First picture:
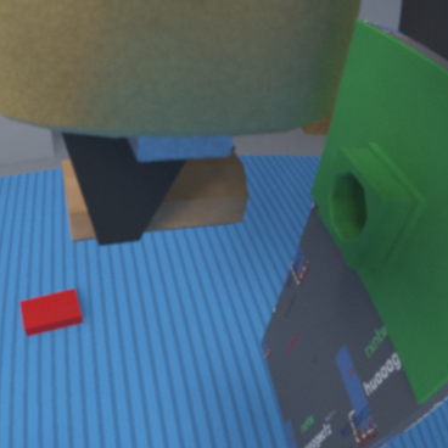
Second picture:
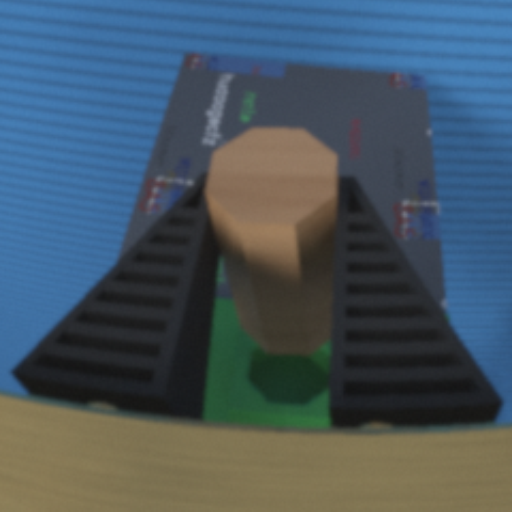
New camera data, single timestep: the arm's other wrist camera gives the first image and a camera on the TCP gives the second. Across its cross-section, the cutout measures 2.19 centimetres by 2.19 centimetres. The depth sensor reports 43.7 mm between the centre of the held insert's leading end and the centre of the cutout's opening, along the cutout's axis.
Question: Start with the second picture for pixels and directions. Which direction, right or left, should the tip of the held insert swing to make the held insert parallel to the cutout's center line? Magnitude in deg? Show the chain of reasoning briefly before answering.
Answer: Tip at (292, 311)
30 mm back along its center line: (280, 233)
If it were straight, that would be at (296, 229)
The difference has a component of 16.0 px left
At about 5.35 px/mm, that's 16.0 / 5.35 = 3.0 mm
Its tail end leans asin(3.0 / 30) = 6° that way, so its tip points right
Answer: 6° left
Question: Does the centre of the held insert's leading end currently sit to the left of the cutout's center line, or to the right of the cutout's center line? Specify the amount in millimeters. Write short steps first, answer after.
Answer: Tip at (292, 311), cutout at (290, 367)
Gap along the axis ≈ 43.7 mm
Pushed straight in, it lands at (287, 393)
Its miss has a component of 1.1 px left
Scale that way ≈ 3.77 px/mm
Offset = 1.1 / 3.77 = 0.3 mm
Answer: 0.3 mm left
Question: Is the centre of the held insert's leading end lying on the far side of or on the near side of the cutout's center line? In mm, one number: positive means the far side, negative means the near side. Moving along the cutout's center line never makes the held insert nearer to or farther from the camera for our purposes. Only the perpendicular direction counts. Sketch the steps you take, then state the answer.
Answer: The second picture: tip at (292, 311), cutout at (290, 367)
The first picture: tip at (231, 187), cutout at (346, 207)
Let g be the gap along the axis, d the offset away from the second picture's camera, and s the offset to the right in the second picture
s ≈ -0.3 mm
In the second picture it looks 12.7 mm out along the axis: 0.46 g + 0.89 d = 12.7
In the first picture it looks 33.5 mm out along the axis: 0.83 g + 0.34 d + 0.44 s = 33.5
Solving: g = 44.0 mm, d = -8.5 mm
Answer: -8.5
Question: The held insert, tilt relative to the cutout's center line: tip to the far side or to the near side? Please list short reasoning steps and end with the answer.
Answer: If it were straight, the held insert would be seen about 32° from end-on
It's seen about 30° from end-on
Its tail end leans 32 - 30 = 2° to the near side, so its tip points to the far side
Answer: far side
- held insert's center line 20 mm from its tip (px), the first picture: (166, 191)
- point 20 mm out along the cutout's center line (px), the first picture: (296, 206)
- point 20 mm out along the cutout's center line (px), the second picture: (292, 332)
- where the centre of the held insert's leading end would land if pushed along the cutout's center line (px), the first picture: (353, 188)
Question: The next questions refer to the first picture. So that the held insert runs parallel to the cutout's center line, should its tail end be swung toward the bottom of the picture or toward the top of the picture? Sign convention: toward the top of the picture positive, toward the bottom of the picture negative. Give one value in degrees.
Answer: +1
